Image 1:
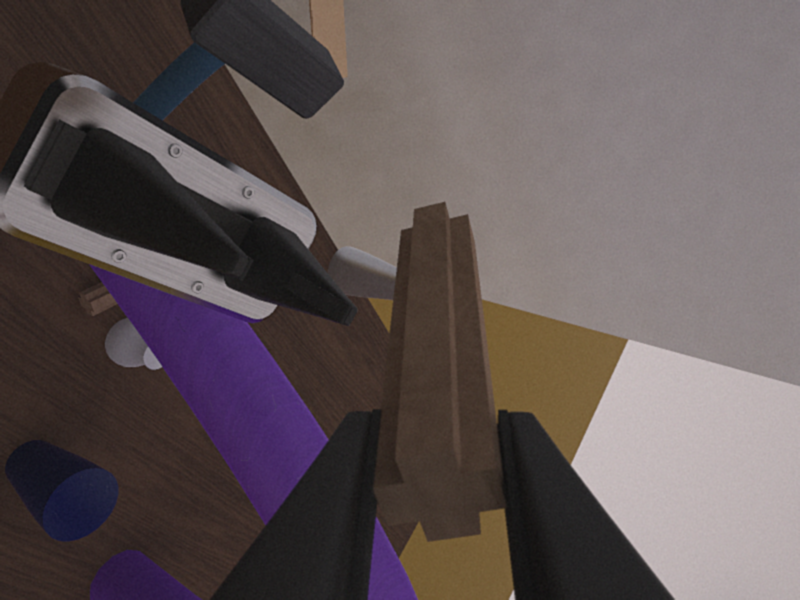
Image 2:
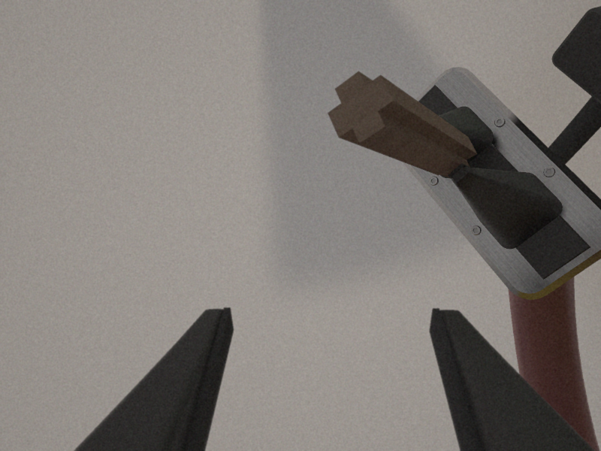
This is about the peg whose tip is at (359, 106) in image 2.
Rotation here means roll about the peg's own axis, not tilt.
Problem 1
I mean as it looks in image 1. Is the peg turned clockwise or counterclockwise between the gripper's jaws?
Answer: counterclockwise

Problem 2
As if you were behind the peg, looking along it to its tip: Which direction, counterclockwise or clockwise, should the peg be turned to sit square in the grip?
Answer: clockwise
